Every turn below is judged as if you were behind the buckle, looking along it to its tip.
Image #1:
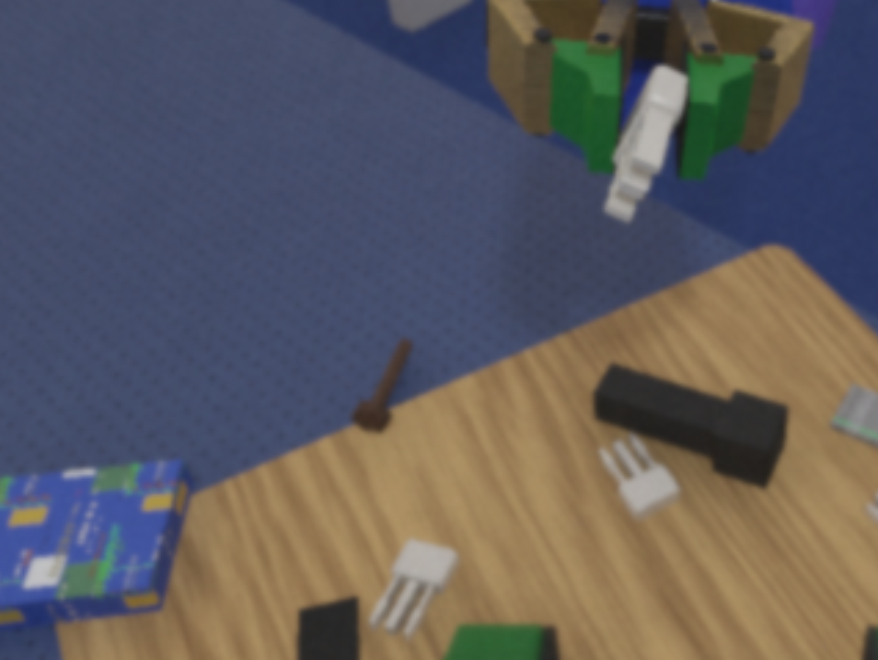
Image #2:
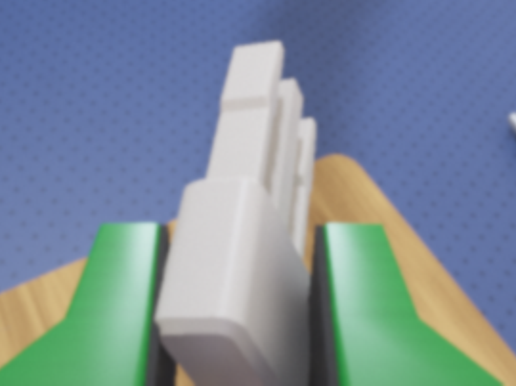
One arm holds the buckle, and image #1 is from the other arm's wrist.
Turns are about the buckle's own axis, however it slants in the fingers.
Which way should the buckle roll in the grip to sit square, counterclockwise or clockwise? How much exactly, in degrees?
19 degrees clockwise
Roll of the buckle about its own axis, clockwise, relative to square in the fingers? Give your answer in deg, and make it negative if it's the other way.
-19
